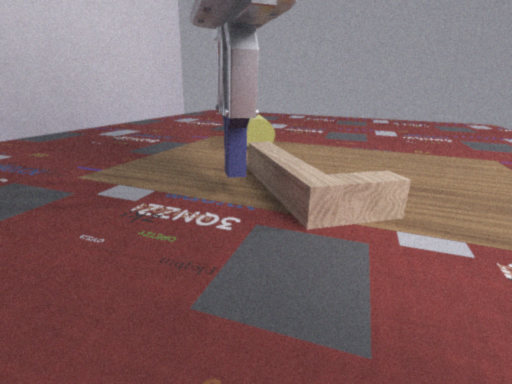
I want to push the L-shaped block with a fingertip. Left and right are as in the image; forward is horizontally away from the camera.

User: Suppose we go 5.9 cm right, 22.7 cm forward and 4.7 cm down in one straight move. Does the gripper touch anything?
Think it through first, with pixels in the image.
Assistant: Path of the gripper's tip: (235, 174) to (284, 162)
Height above the table: 1.5 cm to -3.2 cm
After 4.0 cm, a finger hits the L-shaped block at (255, 147).
Answer: Yes
